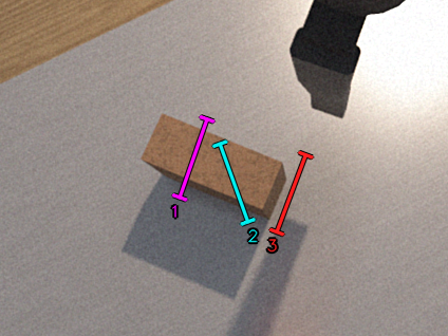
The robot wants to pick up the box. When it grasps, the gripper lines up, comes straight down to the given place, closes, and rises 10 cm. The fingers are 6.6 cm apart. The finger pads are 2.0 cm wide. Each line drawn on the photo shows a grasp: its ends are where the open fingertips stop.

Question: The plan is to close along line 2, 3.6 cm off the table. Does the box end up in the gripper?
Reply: No
